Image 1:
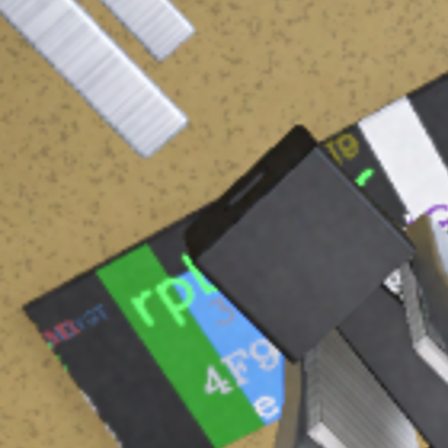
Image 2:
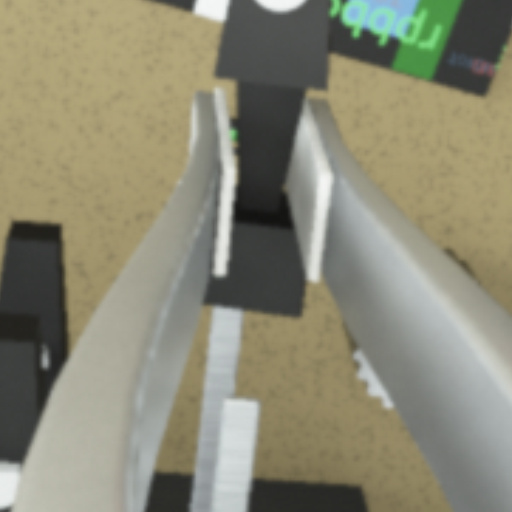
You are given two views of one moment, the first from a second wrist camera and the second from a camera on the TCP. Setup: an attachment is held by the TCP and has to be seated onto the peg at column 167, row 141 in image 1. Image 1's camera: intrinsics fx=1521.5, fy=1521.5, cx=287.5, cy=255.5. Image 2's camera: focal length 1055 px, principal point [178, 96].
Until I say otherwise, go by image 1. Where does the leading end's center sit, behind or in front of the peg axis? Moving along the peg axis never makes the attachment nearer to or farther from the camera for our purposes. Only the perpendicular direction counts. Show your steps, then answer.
Image 1: leading end at [246, 189], peg at [167, 141]
Image 2: leading end at [250, 290], peg at [242, 399]
Let g be the gap along the axis, d the offset away from image 1's camera, and s the offset to the right in image 1
s ≈ 2.1 mm
In image 1 it looks 8.7 mm out along the axis: 0.98 g - 0.21 d = 8.7
In image 2 it looks 16.3 mm out along the axis: 0.84 g + 0.55 d + 0.06 s = 16.3
Solving: g = 11.4 mm, d = 11.9 mm
Answer: behind
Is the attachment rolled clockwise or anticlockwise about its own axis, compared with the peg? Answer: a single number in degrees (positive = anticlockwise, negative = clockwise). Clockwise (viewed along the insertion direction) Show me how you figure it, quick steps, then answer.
Across its leading end, its midline runs from [184, 247] to [307, 131]
Matched to the peg, that would run from [184, 243] to [308, 134]
So it's rolled about 9° clockwise
Answer: -9
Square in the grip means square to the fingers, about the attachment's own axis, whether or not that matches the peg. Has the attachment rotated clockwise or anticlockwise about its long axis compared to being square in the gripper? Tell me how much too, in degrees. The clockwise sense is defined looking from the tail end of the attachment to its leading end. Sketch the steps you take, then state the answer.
Across its leading end, its midline runs from [184, 247] to [307, 131]
Square in the fingers, that would run from [184, 243] to [308, 134]
So it's rolled about 9° clockwise
Answer: clockwise, 9°
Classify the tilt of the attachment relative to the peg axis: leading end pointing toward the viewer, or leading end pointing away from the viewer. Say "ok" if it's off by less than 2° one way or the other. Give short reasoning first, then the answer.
Leading end at [246, 189]
30 mm back along its center line: [443, 392]
If it were straight, that would be at [437, 389]
The difference has a component of 6.6 px toward the viewer
At about 4.21 px/mm, that's 6.6 / 4.21 = 1.6 mm
Its tail end leans asin(1.6 / 30) = 3° that way, so its leading end points away from the viewer
Answer: away
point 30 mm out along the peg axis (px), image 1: [384, 364]
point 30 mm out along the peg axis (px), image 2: [265, 212]
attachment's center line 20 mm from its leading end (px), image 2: [262, 173]
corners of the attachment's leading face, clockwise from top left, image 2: [202, 262], [305, 277], [301, 320], [191, 304]
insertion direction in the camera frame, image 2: [-0.09, 0.95, 0.30]
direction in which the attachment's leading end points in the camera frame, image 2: [-0.07, 0.93, 0.35]
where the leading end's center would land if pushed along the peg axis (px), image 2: [242, 354]
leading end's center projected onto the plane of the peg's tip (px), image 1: [166, 106]
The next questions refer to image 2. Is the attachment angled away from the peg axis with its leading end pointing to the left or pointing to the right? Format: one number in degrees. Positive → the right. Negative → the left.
+1
